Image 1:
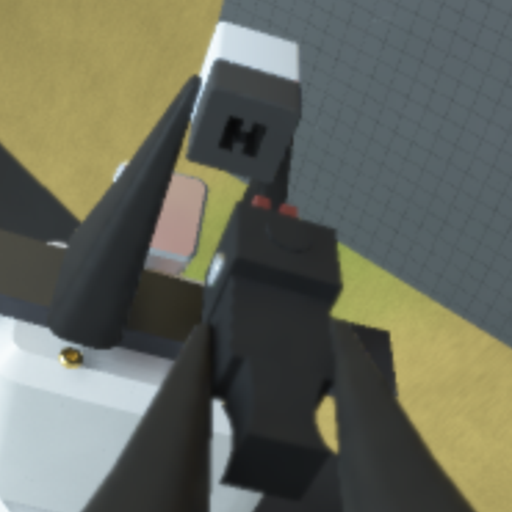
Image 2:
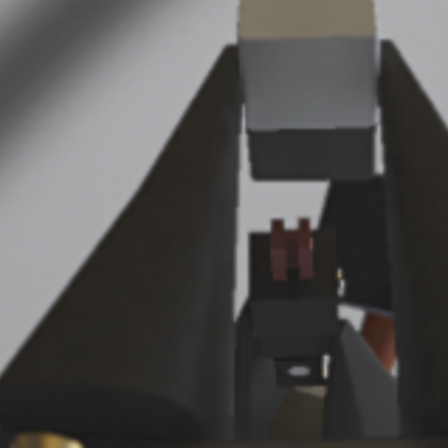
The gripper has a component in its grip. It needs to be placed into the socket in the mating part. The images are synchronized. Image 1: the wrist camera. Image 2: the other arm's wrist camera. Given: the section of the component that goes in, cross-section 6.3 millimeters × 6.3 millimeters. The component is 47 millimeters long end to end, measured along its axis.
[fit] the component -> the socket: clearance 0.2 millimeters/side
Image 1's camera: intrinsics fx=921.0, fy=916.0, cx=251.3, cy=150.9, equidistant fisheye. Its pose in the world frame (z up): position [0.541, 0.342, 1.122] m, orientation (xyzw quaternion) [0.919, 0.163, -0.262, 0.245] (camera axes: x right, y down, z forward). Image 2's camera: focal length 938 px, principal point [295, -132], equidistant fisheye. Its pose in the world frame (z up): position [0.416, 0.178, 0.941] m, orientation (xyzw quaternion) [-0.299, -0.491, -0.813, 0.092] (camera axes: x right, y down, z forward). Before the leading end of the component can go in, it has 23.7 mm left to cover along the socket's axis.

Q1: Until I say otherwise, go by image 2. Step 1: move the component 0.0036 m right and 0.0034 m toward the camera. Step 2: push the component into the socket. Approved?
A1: Not yet. Tilt the component's rear end 4 deg toward the camera, pivoting on its tip. Then make that move, and slide it straight in.
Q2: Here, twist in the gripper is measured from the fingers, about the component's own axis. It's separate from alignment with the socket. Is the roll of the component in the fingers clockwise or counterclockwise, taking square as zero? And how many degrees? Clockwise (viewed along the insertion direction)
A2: 23 deg clockwise
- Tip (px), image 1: [268, 217]
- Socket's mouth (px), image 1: [242, 137]
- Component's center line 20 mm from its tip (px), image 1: [270, 307]
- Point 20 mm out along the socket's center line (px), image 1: [237, 211]
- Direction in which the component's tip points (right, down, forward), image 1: [0.00, -0.51, 0.86]
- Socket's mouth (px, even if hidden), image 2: [312, 139]
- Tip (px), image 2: [291, 233]
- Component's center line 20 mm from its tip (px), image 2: [295, 299]
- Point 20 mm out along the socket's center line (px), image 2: [315, 233]
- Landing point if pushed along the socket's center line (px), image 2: [284, 123]
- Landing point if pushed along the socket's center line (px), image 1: [270, 128]
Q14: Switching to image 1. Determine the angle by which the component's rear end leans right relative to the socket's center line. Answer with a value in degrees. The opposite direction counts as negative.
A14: +1
